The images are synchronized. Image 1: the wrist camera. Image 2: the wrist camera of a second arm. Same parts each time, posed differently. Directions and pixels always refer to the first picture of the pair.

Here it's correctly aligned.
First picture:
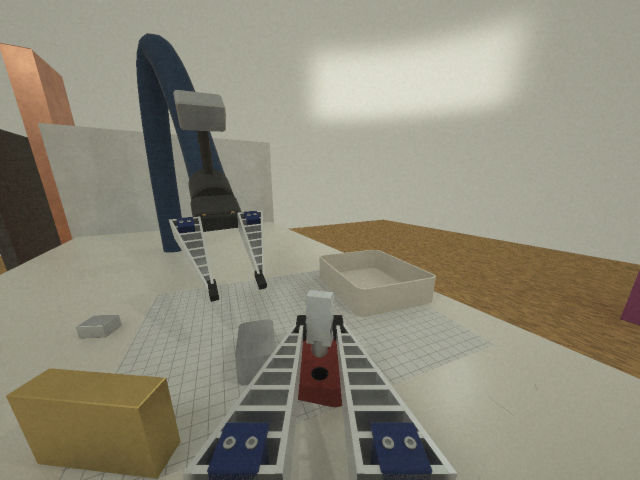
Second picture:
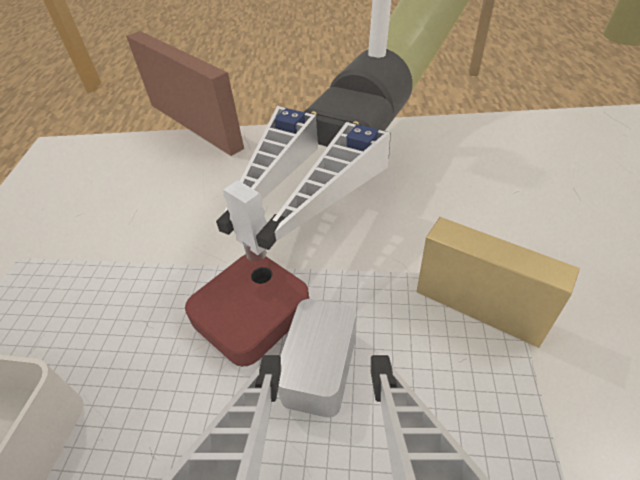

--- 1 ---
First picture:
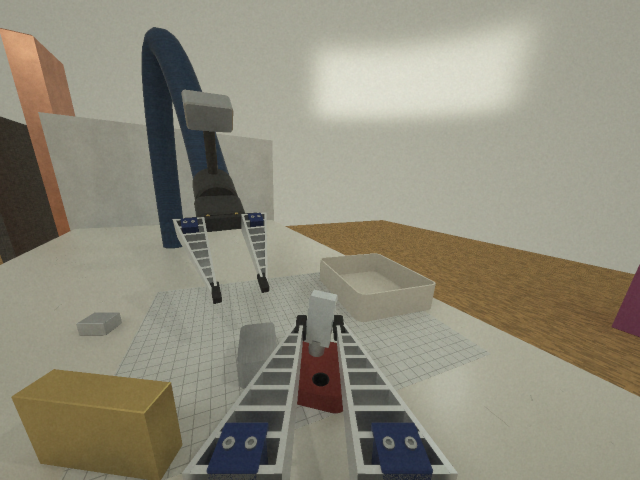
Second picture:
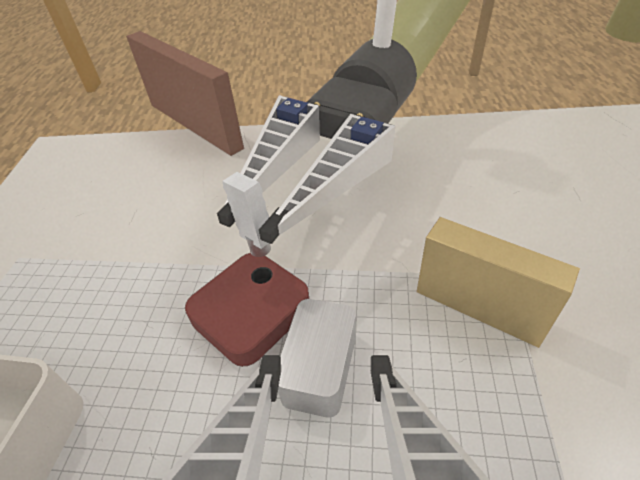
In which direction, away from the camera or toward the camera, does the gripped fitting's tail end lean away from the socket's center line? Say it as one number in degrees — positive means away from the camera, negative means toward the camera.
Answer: -1.1
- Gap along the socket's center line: 27.5 mm

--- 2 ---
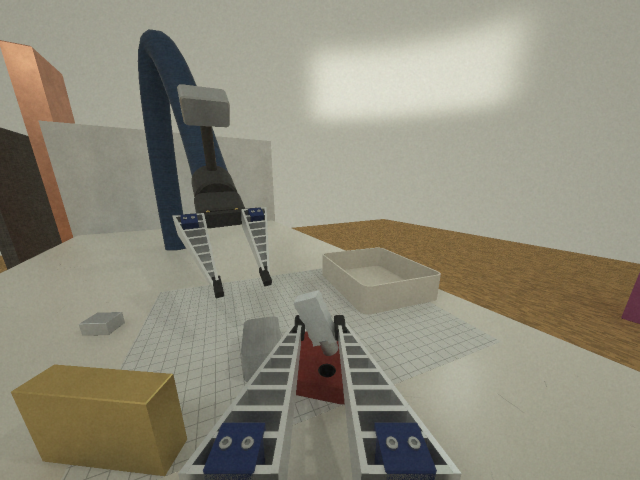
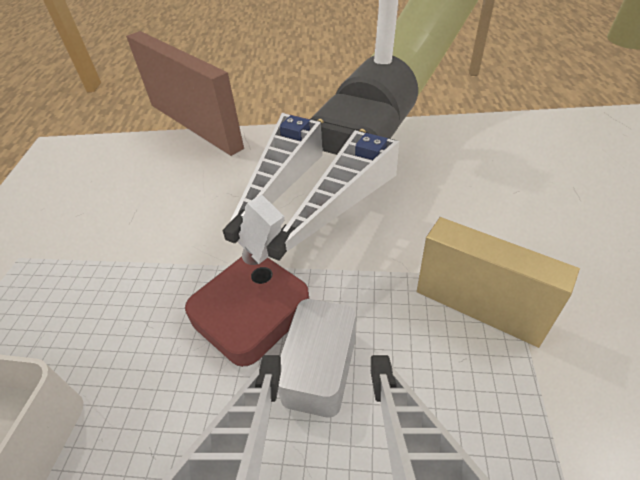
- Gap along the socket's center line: 18.5 mm
